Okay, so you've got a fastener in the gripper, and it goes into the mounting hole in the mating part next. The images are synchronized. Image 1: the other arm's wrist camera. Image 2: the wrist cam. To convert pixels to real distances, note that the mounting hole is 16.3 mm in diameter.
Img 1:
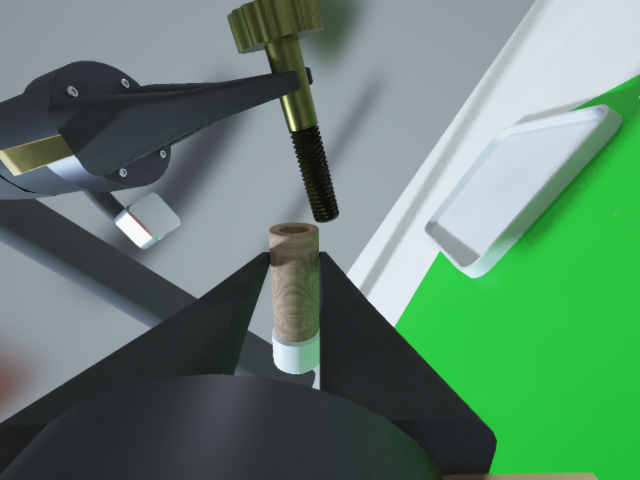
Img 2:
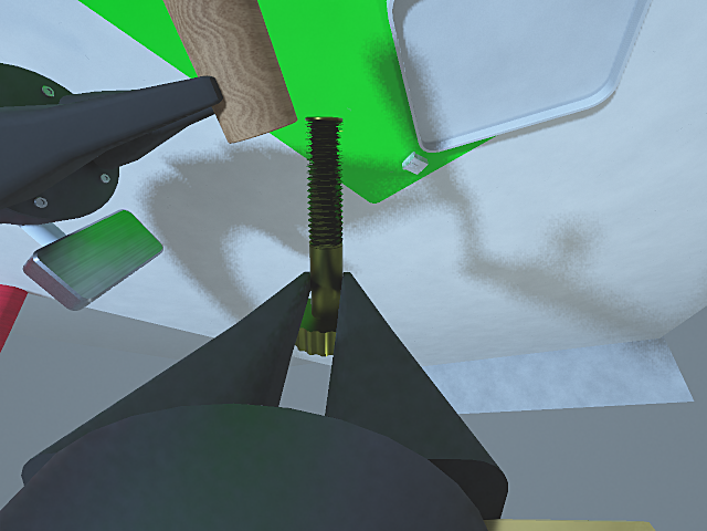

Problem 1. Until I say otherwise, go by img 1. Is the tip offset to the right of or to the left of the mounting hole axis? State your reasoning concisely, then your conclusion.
Tip at [326, 216], mounting hole at [293, 228]
Gap along the axis ≈ 2.5 mm
Pushed straight in, it lands at [326, 220]
Its miss has a component of 33.0 px to the right
Scale that way ≈ 1.76 px/mm
Offset = 33.0 / 1.76 = 18.8 mm
So: Right

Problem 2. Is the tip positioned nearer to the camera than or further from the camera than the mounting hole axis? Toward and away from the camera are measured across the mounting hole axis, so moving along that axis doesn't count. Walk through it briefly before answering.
Img 1: tip at [326, 216], mounting hole at [293, 228]
Img 2: tip at [324, 117], mounting hole at [263, 131]
Let g be the gap along the axis, d the offset away from img 1's camera, and s the offset to the right in img 1
s ≈ 18.8 mm
In img 1 it looks 6.5 mm out along the axis: 0.96 g + 0.26 d - 0.02 s = 6.5
In img 2 it looks 24.4 mm across the axis (right is positive): 0.82 d + 0.57 s = 24.4
Solving: g = 2.6 mm, d = 16.7 mm
So: Further

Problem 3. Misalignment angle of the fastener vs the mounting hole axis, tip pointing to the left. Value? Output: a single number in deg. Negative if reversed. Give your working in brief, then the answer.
Tip at [326, 216]
50 mm back along its center line: [304, 130]
If it were straight, that would be at [327, 126]
The difference has a component of 23.5 px to the left
At about 1.91 px/mm, that's 23.5 / 1.91 = 12.3 mm
Its tail end leans asin(12.3 / 50) = 14° that way, so its tip points to the right
So: -14

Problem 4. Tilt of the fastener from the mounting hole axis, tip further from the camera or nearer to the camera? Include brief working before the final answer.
If it were straight, the fastener would be seen about 77° from end-on
It's seen about 64° from end-on
Its tail end leans 77 - 64 = 13° nearer to the camera, so its tip points further from the camera
So: Further

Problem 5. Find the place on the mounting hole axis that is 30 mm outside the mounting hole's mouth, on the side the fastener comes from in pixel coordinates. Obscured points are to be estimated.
[292, 171]

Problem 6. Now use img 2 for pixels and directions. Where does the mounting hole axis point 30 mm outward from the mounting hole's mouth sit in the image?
[293, 206]

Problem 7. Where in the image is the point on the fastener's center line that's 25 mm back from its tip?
[325, 182]

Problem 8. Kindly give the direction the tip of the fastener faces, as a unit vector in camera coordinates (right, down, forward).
[0.02, -0.93, -0.36]

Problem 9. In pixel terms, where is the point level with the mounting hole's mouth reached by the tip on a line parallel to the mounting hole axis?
[322, 111]
